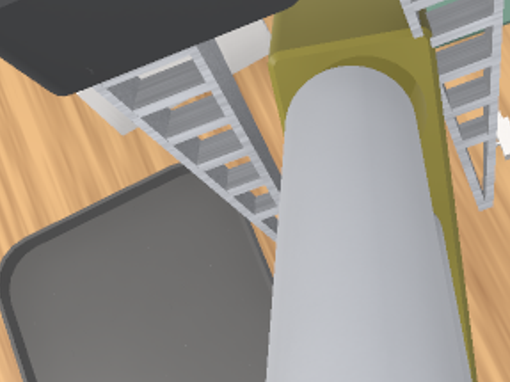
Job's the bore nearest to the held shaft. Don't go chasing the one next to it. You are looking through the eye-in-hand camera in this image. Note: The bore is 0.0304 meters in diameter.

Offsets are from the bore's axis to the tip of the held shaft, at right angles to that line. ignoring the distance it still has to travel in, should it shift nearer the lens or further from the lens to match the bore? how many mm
further from the lens, 2.6 mm

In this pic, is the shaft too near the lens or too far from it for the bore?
Too near

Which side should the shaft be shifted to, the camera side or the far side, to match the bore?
The far side, 2.6 mm.

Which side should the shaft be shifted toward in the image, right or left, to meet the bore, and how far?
Right, 3.2 mm

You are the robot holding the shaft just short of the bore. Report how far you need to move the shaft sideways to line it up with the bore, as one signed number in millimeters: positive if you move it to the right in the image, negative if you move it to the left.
+3.2 mm
